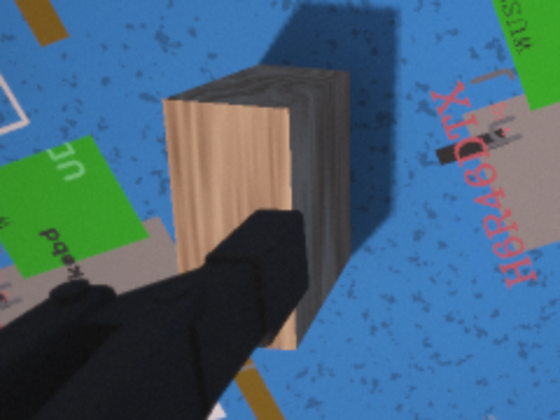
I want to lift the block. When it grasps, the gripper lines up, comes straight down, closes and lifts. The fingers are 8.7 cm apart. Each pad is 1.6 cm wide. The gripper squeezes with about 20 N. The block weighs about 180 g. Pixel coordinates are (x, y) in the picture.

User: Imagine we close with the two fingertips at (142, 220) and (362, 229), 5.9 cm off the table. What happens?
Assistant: It's held firmly, and lifts cleanly.
